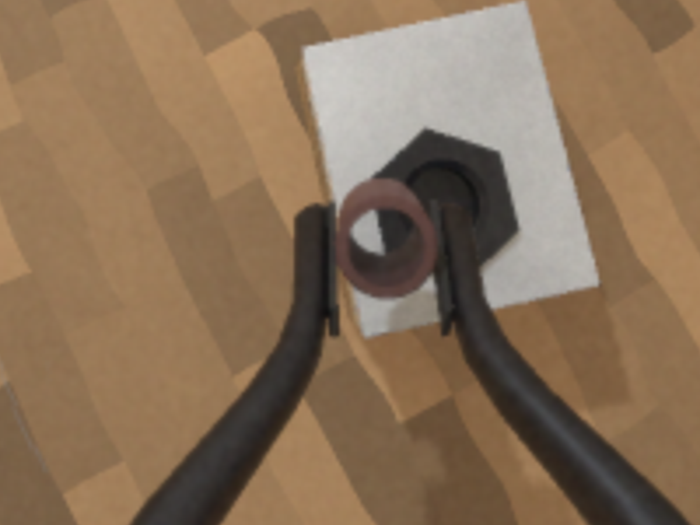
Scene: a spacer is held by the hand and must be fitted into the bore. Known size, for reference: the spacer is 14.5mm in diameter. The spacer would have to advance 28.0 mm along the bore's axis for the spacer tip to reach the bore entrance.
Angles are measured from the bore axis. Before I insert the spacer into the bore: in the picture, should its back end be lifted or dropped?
Lifted
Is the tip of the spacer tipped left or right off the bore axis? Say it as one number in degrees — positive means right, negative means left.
2.9
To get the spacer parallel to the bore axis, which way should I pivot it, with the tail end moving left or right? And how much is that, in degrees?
2.9 degrees right
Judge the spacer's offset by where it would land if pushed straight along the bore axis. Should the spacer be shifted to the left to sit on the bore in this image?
No
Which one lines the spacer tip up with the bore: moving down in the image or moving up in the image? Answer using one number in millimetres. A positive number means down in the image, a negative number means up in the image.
-2.2
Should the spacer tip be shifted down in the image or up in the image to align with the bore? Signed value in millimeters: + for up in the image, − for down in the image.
2.2
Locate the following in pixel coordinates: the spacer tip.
[380, 220]
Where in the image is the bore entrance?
[444, 205]
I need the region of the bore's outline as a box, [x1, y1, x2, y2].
[407, 167, 480, 243]
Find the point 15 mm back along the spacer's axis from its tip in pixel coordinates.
[383, 232]
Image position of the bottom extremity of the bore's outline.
[445, 243]
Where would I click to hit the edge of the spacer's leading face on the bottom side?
[381, 264]
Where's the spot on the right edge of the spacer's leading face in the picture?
[423, 220]
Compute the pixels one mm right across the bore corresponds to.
5.0
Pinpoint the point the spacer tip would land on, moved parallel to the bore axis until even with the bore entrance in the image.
[370, 216]
